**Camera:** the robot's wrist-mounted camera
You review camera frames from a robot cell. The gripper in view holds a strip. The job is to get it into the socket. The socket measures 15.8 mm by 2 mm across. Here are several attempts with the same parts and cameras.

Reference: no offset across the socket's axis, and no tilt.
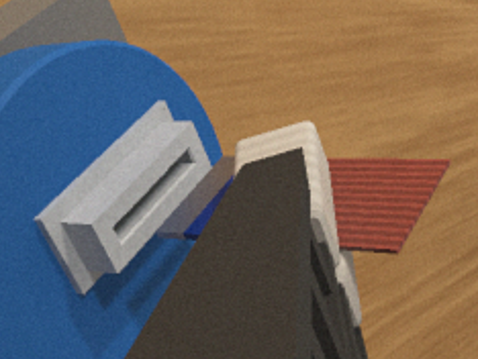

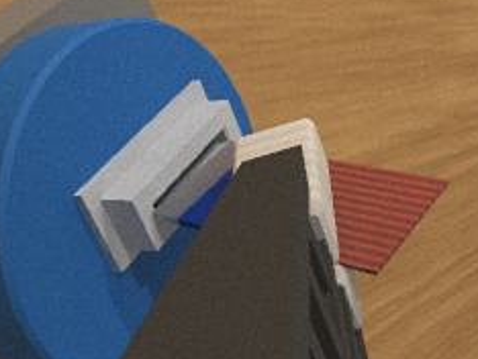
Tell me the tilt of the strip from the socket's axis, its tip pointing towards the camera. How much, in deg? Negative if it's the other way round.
-3

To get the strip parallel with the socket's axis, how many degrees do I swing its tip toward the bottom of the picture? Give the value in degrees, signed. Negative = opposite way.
8

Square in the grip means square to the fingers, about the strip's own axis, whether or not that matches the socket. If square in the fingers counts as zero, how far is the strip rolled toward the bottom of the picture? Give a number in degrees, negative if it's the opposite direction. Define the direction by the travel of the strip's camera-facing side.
0

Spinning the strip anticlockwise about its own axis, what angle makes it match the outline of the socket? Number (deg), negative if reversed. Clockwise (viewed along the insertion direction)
0

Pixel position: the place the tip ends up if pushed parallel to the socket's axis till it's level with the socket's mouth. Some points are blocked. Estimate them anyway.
(186, 178)

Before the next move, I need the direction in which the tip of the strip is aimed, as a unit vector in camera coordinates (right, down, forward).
[-0.78, -0.16, 0.61]

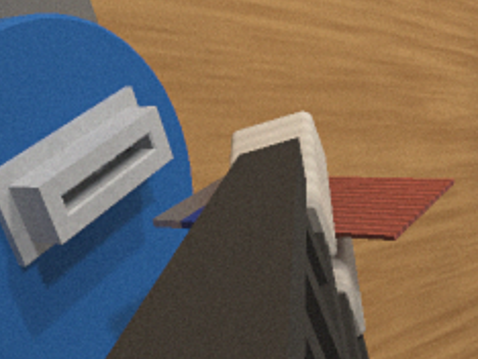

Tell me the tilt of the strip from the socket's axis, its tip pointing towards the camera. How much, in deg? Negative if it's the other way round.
0

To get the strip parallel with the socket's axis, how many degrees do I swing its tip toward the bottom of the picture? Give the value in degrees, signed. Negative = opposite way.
0

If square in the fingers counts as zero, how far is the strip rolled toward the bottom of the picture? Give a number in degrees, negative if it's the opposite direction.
-15

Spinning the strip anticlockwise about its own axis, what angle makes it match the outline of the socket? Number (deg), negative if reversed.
8

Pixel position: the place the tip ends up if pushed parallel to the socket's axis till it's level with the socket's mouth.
(140, 196)

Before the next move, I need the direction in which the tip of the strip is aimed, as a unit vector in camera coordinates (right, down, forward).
[-0.83, -0.02, 0.56]

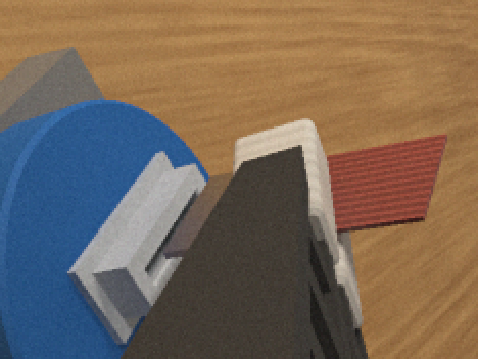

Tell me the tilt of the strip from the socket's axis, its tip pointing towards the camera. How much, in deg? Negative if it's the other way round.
2

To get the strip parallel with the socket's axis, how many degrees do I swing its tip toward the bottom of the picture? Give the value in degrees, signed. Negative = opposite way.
3

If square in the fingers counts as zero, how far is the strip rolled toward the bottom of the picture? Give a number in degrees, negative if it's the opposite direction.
-1

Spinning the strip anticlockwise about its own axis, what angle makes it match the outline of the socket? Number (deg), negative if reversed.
0

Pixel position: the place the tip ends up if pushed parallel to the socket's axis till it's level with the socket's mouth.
(149, 224)

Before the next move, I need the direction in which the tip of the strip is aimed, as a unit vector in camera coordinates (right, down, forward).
[-0.87, 0.16, 0.46]
